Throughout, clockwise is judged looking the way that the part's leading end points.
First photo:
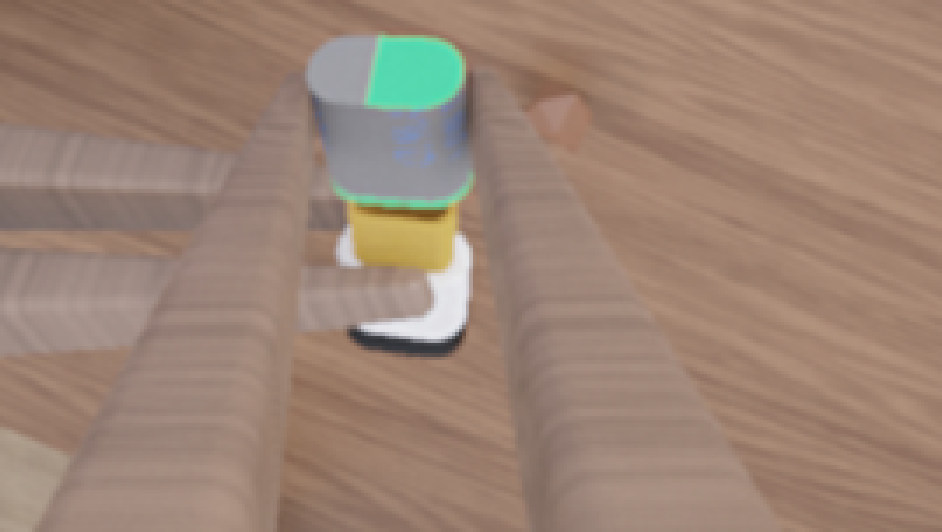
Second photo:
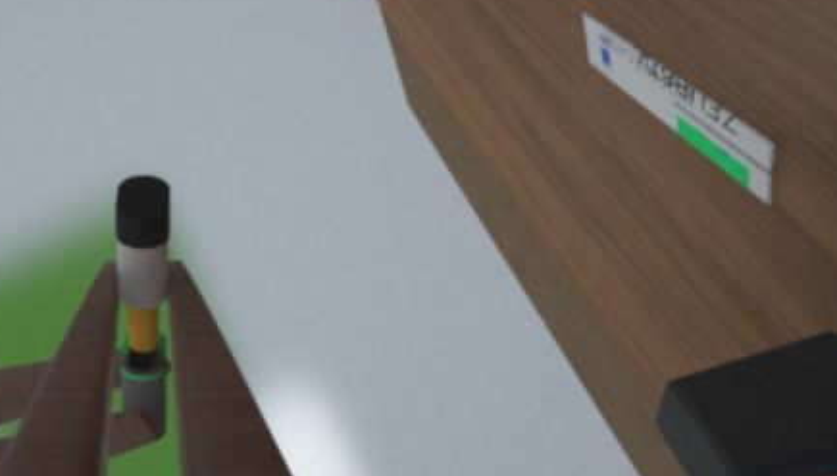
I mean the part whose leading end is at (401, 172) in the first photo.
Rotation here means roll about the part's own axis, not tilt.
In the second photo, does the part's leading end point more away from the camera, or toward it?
toward
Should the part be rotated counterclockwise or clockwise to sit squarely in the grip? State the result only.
counterclockwise
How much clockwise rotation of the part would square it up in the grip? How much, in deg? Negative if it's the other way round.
-9.8
